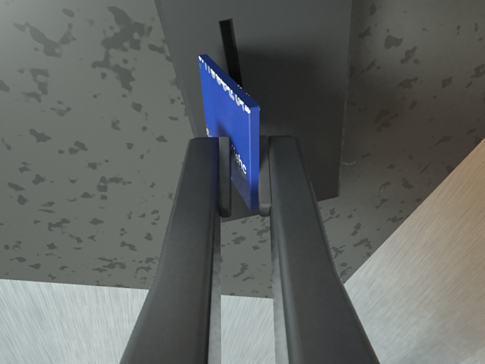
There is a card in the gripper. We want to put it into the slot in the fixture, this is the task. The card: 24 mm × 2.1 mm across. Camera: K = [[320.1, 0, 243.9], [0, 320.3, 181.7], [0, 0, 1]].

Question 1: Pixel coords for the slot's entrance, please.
[234, 69]
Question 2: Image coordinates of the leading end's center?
[206, 100]
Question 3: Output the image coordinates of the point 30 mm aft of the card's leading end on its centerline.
[250, 159]
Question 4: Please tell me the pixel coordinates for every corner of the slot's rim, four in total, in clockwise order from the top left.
[219, 21], [232, 19], [246, 108], [235, 110]
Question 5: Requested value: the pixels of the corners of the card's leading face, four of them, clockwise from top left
[197, 54], [206, 53], [214, 139], [207, 140]
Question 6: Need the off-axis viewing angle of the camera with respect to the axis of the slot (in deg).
22.1°
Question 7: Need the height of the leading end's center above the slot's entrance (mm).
8.1 mm
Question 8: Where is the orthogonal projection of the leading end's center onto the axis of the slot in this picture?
[238, 80]
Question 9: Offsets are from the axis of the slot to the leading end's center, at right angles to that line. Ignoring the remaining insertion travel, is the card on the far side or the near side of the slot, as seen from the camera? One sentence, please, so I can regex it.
It is on the far side.
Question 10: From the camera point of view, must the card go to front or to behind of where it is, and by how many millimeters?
To front, 3.0 mm
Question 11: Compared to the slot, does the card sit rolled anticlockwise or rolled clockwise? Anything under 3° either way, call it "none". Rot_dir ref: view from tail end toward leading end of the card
Clockwise
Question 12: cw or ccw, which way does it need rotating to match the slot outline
ccw
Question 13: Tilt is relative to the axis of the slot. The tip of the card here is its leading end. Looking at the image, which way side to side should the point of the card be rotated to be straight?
Right
